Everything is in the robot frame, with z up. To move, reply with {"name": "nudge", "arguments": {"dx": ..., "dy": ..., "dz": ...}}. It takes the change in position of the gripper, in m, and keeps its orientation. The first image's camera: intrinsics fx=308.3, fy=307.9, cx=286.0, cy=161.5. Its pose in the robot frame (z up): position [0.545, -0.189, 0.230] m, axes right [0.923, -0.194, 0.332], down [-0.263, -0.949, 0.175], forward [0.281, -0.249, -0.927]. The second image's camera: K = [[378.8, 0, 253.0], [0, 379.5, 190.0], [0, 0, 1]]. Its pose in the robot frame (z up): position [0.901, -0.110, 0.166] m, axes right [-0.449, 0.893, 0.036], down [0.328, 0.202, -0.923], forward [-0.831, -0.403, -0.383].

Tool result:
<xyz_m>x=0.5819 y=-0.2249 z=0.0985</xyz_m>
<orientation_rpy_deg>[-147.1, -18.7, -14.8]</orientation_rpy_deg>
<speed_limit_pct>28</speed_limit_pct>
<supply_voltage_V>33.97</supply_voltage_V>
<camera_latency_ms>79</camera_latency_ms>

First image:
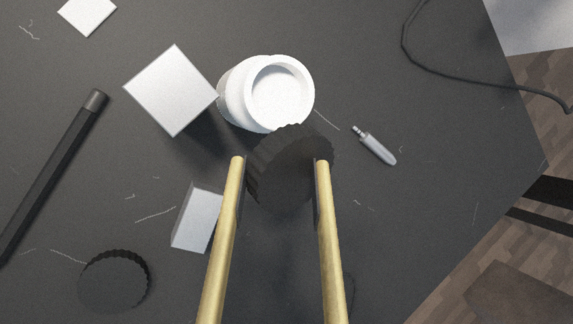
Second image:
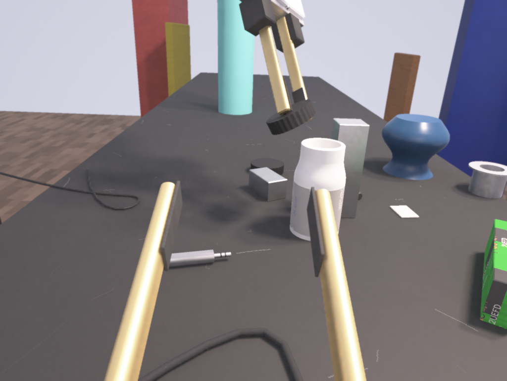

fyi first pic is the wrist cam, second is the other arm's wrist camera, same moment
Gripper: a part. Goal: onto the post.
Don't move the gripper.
{"name": "nudge", "arguments": {"dx": 0.0000, "dy": 0.0000, "dz": 0.0000}}

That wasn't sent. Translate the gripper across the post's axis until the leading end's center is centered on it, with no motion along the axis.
{"name": "nudge", "arguments": {"dx": 0.0095, "dy": 0.0315, "dz": 0.0000}}
